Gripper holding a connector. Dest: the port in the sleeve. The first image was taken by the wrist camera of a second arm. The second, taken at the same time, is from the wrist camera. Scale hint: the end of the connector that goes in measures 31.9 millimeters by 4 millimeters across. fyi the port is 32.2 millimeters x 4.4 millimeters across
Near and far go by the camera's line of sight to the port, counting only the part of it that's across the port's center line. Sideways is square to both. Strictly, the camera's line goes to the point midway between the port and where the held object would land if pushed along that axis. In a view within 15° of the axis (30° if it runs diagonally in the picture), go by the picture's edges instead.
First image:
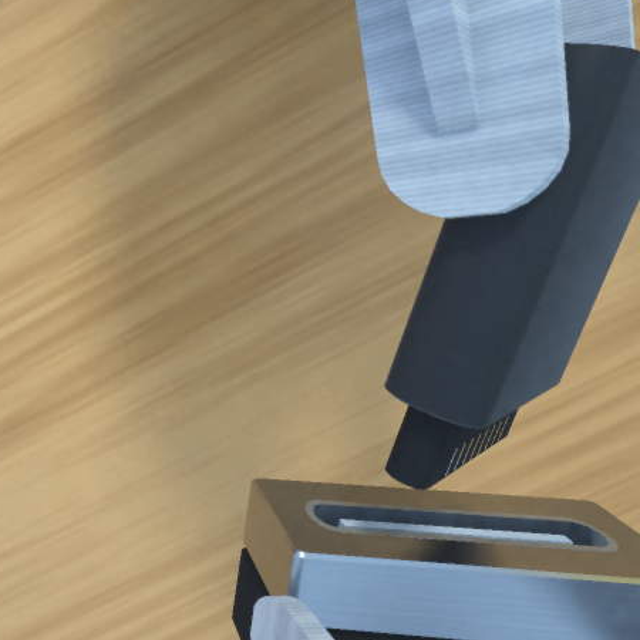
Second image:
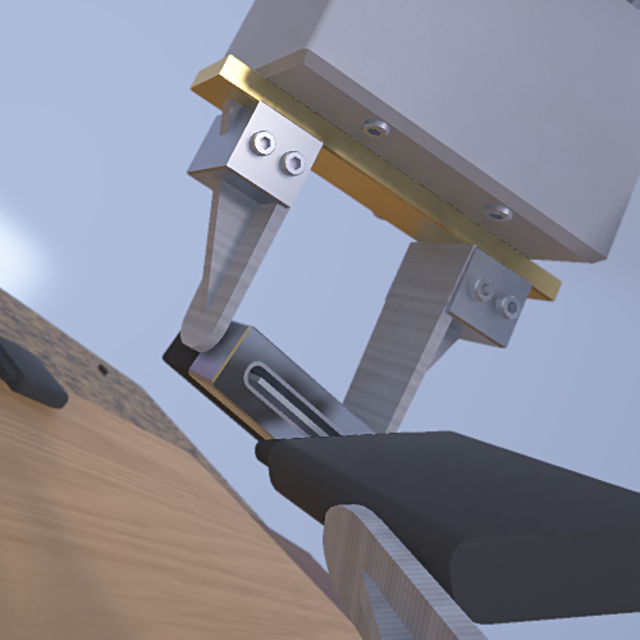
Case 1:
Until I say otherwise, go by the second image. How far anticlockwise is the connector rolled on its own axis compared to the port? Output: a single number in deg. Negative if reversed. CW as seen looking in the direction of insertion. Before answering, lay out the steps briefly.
Across its leading end, its midline runs from (335, 435) to (338, 458)
Matched to the port, that would run from (342, 437) to (331, 456)
So it's rolled about 41° anticlockwise
Answer: 41
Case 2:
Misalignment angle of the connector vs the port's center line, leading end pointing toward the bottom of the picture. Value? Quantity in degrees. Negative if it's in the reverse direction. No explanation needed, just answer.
1
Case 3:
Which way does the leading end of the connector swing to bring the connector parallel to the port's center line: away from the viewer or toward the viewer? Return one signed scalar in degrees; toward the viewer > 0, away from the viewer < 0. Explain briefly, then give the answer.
If it were straight, the connector would be seen about 43° from end-on
It's seen about 35° from end-on
Its back end leans 43 - 35 = 8° toward the viewer, so its leading end points away from the viewer
Answer: 8
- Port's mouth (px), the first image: (455, 524)
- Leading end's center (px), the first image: (451, 451)
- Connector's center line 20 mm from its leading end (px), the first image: (514, 295)
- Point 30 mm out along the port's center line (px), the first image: (511, 286)
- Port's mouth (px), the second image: (307, 419)
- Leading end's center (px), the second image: (337, 446)
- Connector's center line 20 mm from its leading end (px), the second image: (420, 487)
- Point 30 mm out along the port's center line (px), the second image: (446, 488)
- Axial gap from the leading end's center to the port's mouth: 8.6 mm
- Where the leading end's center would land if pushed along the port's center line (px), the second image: (305, 430)
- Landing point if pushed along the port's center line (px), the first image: (437, 514)
